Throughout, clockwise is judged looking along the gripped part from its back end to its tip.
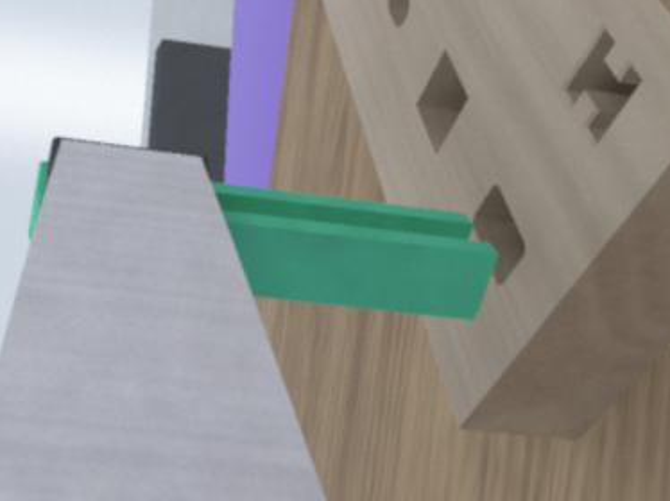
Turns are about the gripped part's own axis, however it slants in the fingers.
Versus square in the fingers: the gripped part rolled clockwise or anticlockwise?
anticlockwise
